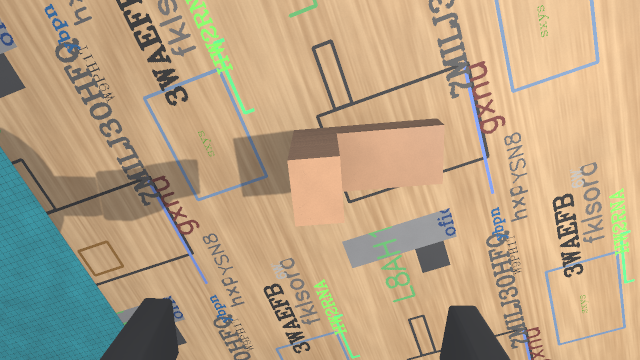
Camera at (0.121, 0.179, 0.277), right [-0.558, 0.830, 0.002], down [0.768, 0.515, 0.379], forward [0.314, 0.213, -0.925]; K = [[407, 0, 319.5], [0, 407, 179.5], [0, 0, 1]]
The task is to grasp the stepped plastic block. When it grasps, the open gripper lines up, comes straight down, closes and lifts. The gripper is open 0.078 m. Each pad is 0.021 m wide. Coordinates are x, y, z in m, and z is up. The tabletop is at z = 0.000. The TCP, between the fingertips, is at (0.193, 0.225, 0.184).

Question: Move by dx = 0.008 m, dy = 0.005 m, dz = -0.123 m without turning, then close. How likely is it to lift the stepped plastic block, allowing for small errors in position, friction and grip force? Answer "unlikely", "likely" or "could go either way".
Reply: could go either way
